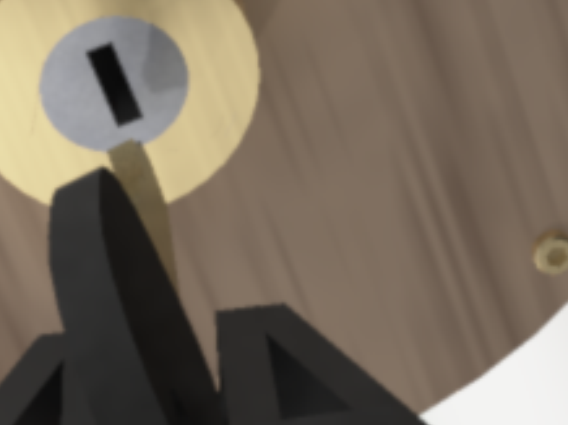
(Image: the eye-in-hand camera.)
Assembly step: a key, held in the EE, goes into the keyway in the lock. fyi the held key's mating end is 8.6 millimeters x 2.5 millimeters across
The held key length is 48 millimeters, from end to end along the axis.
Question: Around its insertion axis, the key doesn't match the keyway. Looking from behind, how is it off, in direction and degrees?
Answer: Counter-clockwise by 3.7°
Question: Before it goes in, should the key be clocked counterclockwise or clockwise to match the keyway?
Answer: clockwise
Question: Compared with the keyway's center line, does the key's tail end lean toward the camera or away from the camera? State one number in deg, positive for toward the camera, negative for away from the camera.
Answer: 11.6
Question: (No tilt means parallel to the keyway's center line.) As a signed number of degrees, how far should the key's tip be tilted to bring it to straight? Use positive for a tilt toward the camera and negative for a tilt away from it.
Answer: +11.6°
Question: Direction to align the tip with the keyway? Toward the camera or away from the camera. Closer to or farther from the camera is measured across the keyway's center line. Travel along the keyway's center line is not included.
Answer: toward
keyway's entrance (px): (114, 84)
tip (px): (134, 158)
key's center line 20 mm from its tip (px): (142, 255)
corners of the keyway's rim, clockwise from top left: (85, 51), (111, 41), (143, 117), (117, 127)
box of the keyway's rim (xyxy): [85, 41, 143, 127]
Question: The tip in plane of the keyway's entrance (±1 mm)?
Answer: no
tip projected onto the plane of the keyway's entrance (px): (132, 123)
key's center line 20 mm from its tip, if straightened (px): (144, 304)
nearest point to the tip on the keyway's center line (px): (116, 118)
